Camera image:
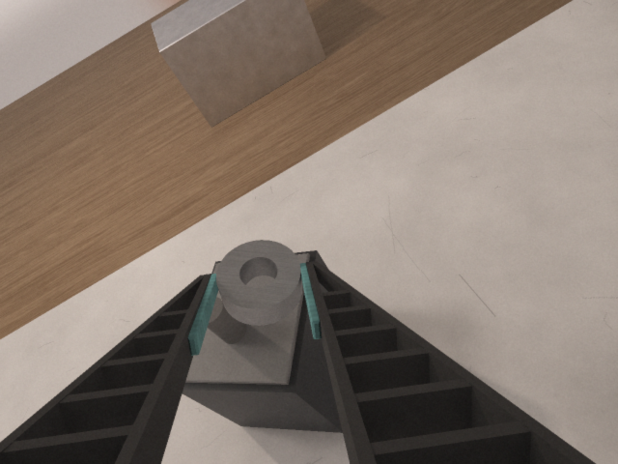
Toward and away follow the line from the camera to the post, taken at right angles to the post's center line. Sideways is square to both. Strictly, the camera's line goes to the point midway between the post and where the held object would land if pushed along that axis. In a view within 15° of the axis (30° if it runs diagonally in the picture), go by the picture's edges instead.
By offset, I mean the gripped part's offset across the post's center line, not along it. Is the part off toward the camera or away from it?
toward
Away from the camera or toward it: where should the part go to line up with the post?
Away from it
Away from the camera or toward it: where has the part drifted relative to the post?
Toward it
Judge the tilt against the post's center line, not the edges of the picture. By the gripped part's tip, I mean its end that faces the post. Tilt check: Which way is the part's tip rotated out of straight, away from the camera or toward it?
The tip is rotated 13° away from the camera.
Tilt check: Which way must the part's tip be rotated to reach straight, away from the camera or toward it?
The tip must be rotated 13° toward the camera.
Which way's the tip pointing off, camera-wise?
Away from the camera.
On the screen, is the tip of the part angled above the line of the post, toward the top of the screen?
No
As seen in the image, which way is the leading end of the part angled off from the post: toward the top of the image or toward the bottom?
bottom
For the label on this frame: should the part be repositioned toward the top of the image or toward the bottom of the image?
Bottom
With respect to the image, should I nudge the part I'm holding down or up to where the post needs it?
down
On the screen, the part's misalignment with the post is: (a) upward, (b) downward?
(a) upward
